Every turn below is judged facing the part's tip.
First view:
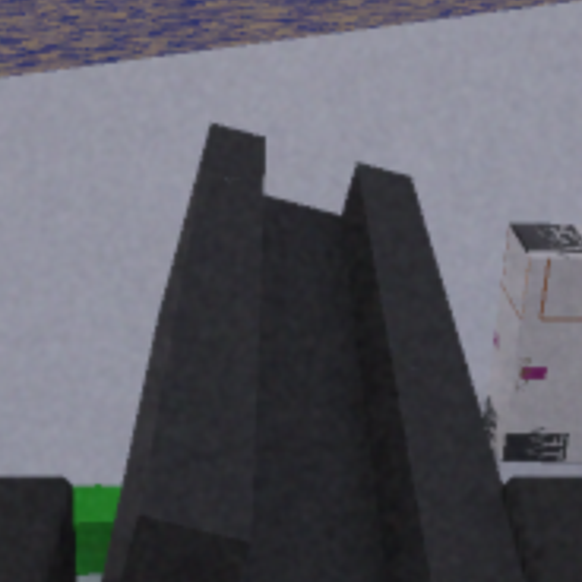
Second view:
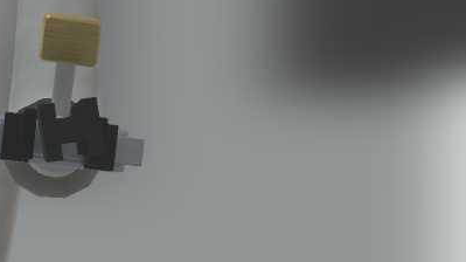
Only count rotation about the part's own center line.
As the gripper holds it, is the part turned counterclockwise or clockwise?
counterclockwise
